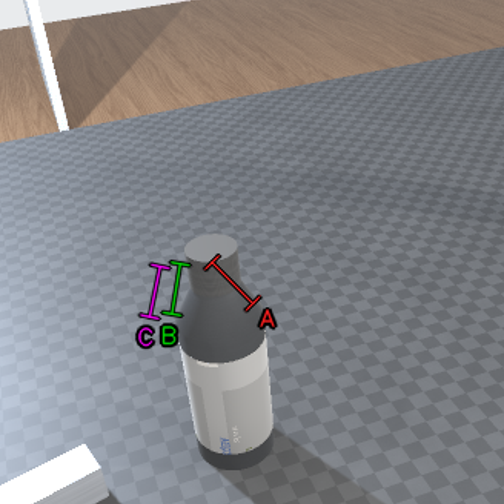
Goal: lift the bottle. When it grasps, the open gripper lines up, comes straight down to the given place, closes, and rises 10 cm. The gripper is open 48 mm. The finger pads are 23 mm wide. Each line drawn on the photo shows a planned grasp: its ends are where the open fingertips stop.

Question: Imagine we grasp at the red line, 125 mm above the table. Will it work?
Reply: Yes.
